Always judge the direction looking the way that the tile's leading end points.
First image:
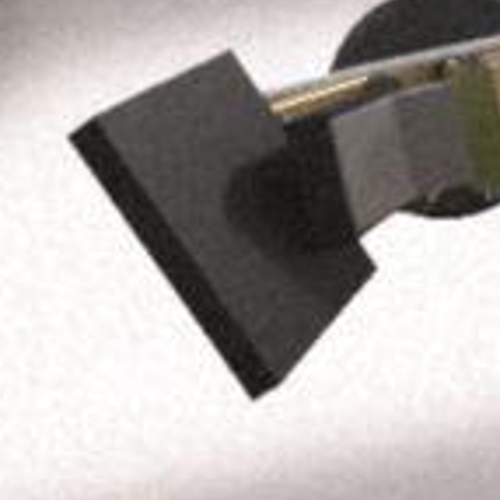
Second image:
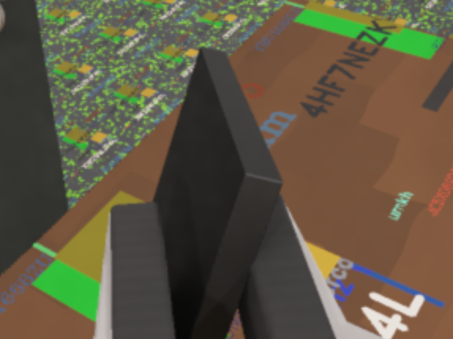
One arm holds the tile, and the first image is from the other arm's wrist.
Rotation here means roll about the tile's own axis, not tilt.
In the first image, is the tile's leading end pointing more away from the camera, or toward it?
toward

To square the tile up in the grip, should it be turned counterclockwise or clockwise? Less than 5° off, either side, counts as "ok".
counterclockwise
